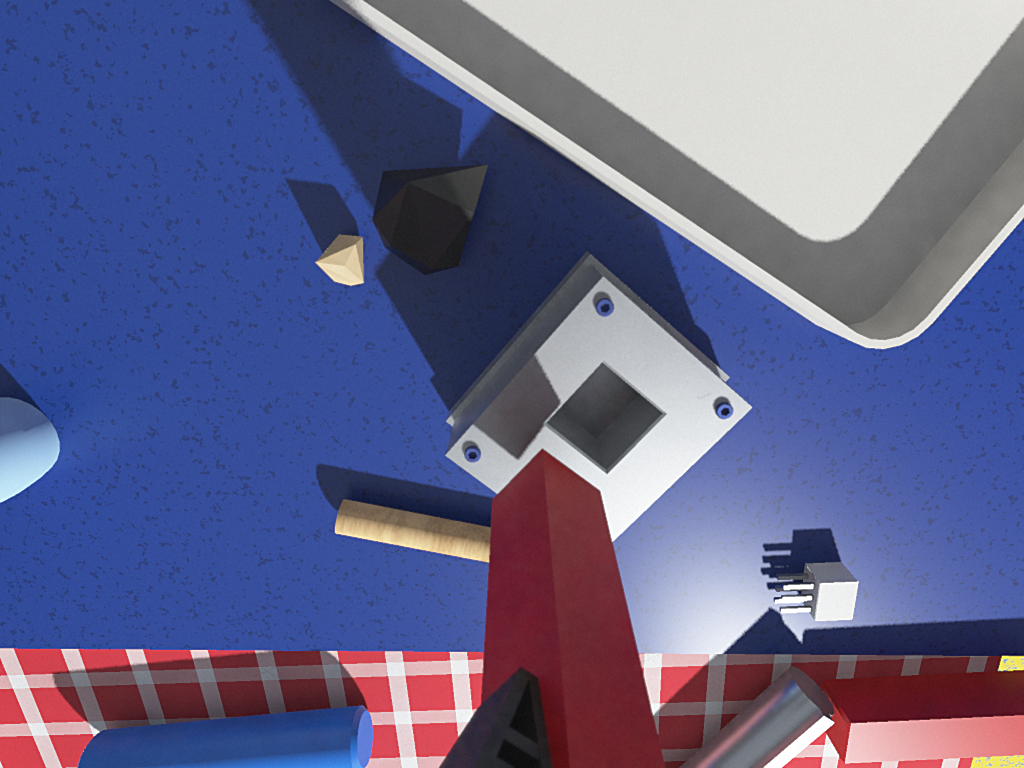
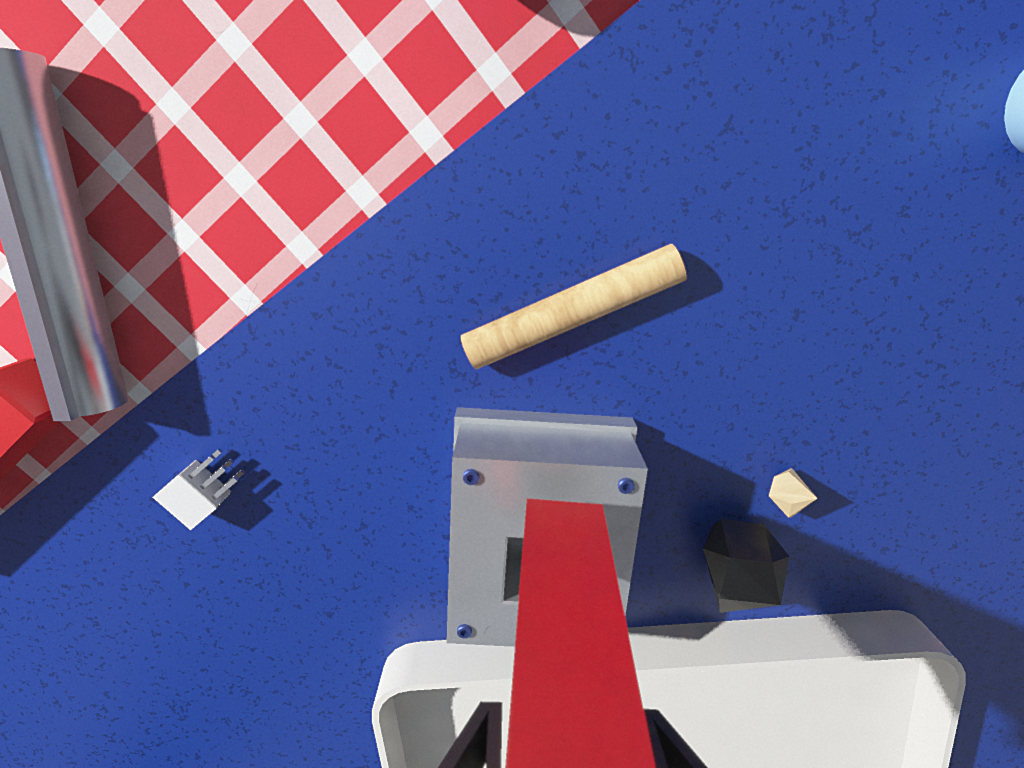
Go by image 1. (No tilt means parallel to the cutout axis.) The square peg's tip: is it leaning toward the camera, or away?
toward
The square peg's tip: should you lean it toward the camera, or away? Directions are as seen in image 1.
away
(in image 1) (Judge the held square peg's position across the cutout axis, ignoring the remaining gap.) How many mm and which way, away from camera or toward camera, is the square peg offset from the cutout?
11 mm away from the camera.
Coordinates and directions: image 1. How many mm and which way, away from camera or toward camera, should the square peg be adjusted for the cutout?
11 mm toward the camera.
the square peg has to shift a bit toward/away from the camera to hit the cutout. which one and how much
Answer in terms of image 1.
toward, 11 mm
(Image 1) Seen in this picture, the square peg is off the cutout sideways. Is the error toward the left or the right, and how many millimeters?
Toward the left, 20 mm
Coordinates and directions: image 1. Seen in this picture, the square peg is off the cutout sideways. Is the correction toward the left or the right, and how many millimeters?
Toward the right, 20 mm
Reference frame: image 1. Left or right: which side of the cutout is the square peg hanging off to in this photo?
left
